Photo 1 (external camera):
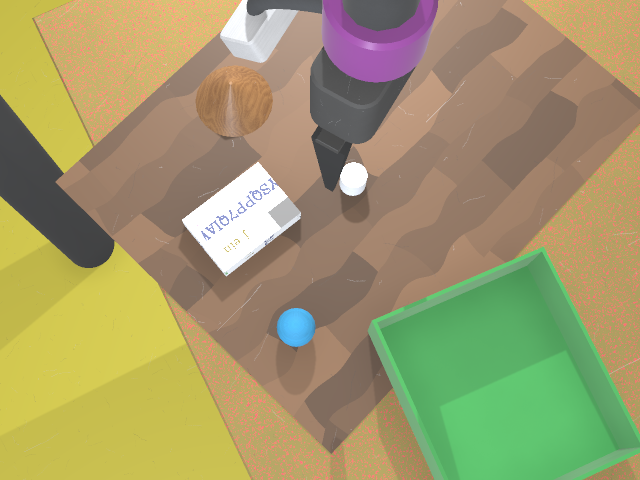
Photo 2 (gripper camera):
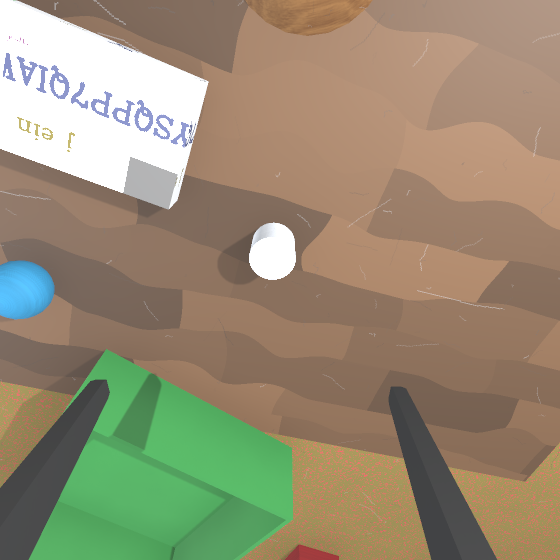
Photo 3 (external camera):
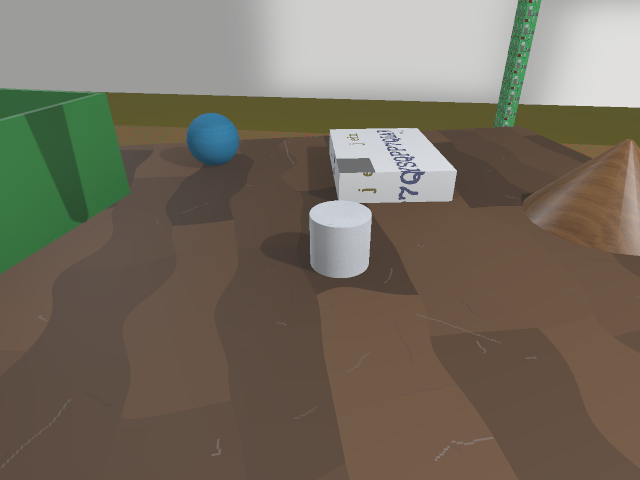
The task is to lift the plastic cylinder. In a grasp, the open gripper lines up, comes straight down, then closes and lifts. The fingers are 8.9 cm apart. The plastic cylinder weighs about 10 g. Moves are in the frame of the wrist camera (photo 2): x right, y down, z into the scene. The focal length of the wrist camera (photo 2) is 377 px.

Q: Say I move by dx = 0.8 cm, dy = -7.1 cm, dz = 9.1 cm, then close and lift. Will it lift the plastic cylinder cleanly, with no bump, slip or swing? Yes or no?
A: No

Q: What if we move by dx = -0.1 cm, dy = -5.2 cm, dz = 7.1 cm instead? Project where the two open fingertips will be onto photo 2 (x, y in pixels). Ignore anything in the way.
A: (170, 242) and (346, 246)

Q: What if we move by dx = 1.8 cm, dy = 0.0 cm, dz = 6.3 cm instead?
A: (204, 349) and (388, 353)

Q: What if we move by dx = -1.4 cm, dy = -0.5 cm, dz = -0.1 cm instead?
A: (64, 370) and (347, 377)
